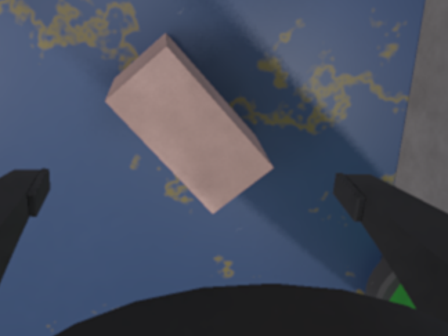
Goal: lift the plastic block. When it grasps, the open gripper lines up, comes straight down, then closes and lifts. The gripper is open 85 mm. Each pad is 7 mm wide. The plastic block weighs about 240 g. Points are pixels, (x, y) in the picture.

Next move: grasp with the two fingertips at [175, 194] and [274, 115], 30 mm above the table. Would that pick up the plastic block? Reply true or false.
true
